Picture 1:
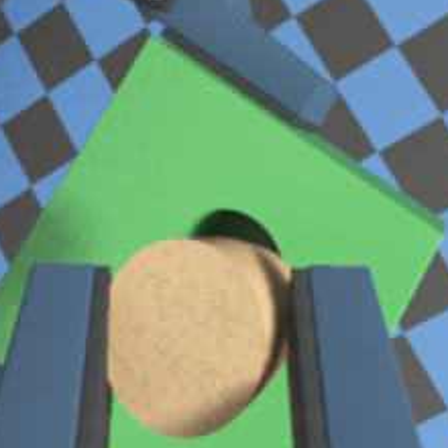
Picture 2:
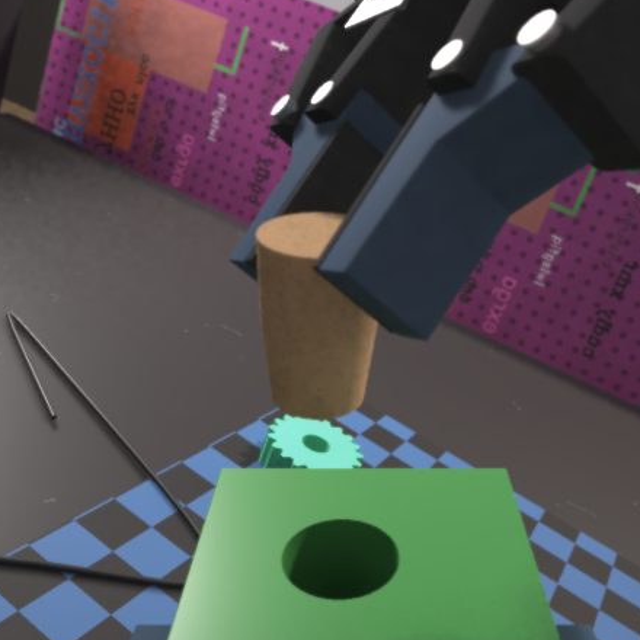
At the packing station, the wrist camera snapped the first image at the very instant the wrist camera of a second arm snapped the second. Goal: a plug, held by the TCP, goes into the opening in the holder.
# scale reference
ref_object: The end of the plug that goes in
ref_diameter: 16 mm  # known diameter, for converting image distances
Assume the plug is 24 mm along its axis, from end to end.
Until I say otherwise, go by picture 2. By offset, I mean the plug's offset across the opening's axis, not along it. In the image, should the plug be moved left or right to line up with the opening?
Right
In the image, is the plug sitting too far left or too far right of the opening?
Left
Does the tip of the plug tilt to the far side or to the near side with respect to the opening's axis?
Far side
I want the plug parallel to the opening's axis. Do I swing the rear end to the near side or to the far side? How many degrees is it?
Far side, 5 degrees
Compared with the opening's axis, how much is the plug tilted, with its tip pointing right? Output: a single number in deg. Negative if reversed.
-2
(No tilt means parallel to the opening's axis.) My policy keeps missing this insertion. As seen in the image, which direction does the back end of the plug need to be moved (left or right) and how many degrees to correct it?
Left, 2 degrees
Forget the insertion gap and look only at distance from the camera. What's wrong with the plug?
Too far from the camera.
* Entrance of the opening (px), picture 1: (224, 275)
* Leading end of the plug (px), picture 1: (248, 305)
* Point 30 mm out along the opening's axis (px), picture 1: (169, 302)
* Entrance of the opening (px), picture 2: (340, 556)
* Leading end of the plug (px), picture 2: (317, 393)
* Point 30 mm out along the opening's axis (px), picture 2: (338, 364)
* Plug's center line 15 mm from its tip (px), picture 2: (320, 298)
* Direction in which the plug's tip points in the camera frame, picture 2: [-0.04, 0.93, 0.37]
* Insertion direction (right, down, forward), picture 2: [0.00, 0.96, 0.29]
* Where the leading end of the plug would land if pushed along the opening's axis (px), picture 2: (320, 526)
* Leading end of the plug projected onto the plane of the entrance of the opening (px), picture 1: (277, 284)
